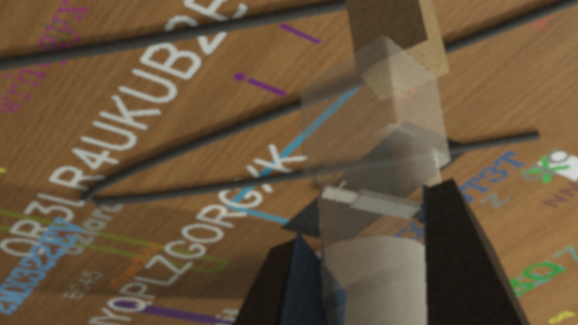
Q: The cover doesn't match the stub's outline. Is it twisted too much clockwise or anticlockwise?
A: anticlockwise
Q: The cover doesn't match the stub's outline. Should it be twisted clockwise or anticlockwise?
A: clockwise
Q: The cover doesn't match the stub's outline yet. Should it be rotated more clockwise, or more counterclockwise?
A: It should be rotated more clockwise.
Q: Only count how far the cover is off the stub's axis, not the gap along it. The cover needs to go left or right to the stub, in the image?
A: Right
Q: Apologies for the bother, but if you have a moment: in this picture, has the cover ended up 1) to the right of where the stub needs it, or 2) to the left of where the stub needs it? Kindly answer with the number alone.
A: 2
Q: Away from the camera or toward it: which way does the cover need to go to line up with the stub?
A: away
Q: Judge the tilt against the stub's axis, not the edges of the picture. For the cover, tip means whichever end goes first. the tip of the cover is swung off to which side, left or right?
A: right
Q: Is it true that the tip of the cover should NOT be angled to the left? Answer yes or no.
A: no
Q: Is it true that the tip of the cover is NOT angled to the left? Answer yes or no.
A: yes
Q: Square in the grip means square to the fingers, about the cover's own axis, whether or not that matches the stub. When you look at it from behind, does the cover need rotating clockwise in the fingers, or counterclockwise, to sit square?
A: clockwise
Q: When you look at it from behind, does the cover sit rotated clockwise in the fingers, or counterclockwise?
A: counterclockwise
